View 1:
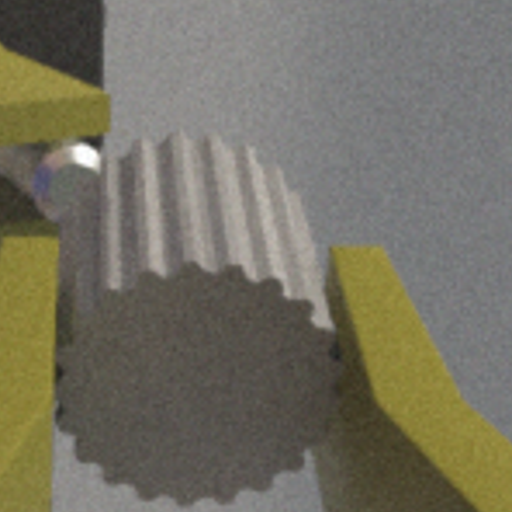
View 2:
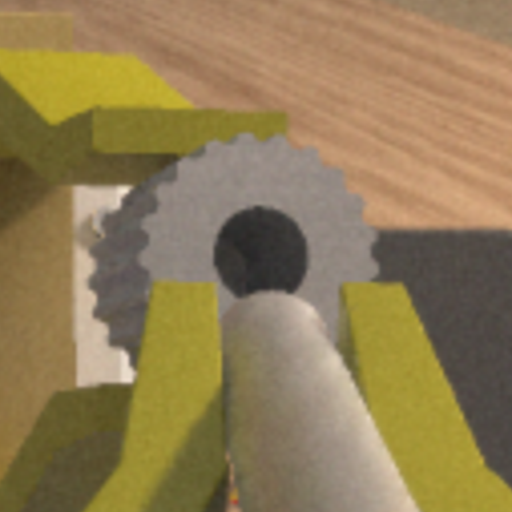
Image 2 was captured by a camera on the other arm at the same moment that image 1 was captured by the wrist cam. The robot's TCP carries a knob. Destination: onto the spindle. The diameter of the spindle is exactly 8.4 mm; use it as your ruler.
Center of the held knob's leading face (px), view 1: (182, 246)
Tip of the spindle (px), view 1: (75, 188)
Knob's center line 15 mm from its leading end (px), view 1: (192, 337)
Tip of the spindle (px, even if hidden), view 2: (268, 345)
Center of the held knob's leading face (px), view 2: (261, 255)
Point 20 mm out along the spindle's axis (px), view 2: (251, 293)
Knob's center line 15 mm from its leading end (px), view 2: (215, 272)
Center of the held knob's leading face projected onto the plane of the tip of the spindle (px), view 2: (288, 322)
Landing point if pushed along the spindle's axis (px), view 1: (91, 174)
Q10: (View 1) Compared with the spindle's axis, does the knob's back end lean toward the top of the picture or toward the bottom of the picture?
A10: Down
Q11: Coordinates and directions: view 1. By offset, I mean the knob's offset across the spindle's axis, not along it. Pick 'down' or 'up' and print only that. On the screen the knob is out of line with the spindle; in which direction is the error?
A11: up
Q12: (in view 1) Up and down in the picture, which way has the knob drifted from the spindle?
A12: Up
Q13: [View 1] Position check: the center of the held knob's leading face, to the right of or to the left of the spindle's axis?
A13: Right
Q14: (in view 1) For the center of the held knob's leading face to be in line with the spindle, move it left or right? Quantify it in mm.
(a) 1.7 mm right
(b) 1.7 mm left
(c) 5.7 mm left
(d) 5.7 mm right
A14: b
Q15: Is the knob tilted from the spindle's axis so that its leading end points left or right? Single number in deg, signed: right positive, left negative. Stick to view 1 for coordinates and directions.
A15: 16
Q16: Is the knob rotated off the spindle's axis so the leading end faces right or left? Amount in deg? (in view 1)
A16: 16° right
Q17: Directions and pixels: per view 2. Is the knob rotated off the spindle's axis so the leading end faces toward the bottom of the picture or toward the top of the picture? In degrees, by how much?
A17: 15° up
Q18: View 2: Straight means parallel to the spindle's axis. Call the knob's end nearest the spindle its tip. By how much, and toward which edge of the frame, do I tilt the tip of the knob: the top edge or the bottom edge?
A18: 15° toward the bottom edge
